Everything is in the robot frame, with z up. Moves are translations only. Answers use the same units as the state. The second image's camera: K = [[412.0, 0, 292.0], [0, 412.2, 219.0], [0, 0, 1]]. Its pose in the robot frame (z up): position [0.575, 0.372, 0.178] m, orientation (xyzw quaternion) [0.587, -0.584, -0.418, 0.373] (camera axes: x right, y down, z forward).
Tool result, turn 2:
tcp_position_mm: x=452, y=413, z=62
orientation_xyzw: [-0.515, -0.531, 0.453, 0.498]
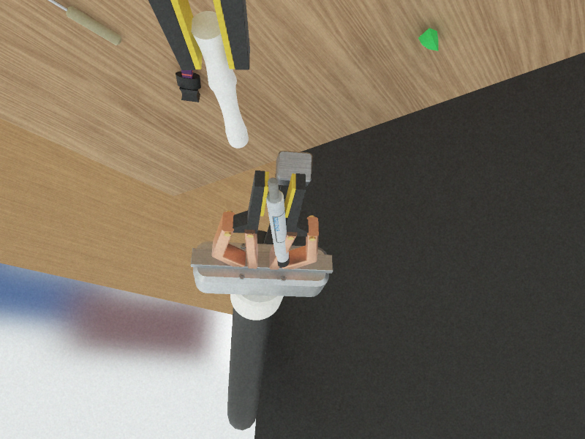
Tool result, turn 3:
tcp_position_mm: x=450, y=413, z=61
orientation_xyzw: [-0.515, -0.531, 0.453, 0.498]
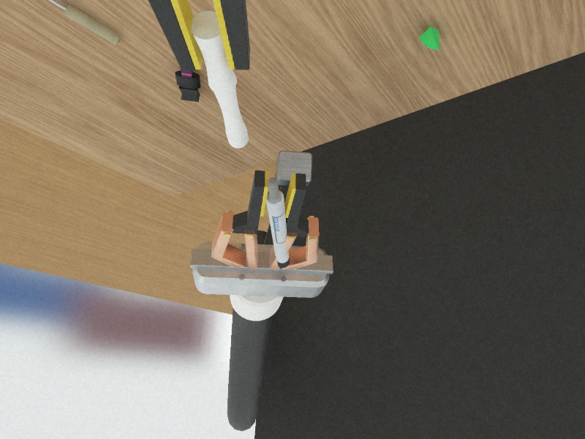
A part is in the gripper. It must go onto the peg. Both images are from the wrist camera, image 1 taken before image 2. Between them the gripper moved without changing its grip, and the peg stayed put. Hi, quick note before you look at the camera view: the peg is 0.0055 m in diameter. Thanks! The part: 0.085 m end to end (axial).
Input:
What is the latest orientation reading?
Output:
[-0.515, -0.531, 0.453, 0.498]
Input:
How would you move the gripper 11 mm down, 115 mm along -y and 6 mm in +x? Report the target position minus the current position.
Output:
x=6, y=-115, z=-11
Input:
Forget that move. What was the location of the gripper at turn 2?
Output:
x=452, y=413, z=62
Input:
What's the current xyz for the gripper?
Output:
x=450, y=413, z=61
